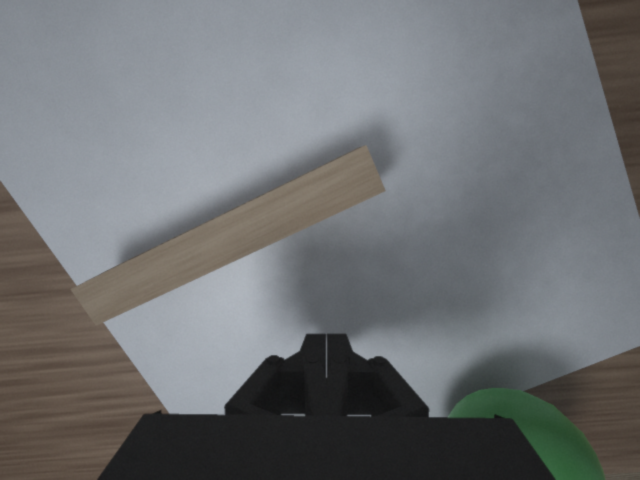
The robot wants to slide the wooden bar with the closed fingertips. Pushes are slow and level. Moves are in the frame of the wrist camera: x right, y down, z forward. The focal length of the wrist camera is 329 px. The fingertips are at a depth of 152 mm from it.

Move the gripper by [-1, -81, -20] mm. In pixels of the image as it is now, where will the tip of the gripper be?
[324, 166]

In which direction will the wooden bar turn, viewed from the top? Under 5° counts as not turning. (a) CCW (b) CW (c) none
a
